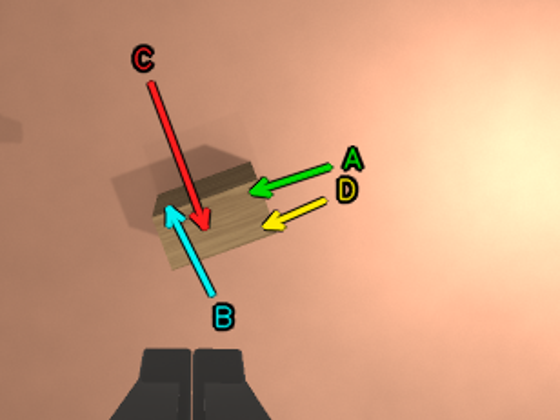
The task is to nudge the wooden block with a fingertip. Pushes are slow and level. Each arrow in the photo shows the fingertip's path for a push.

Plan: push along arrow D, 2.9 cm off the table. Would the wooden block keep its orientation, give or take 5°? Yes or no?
No
